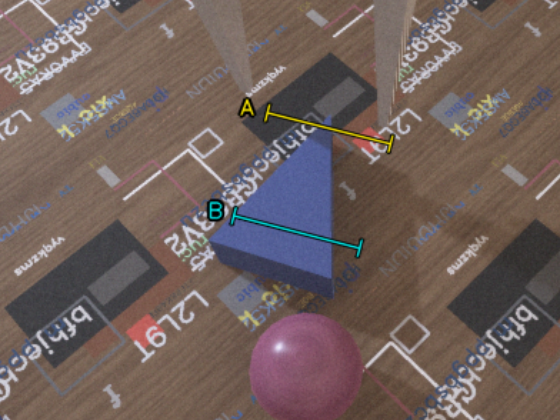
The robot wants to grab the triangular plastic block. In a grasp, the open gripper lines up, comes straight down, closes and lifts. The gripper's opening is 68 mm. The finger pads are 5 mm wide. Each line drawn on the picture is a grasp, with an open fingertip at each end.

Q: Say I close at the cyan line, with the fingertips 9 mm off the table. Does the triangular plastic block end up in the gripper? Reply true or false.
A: true
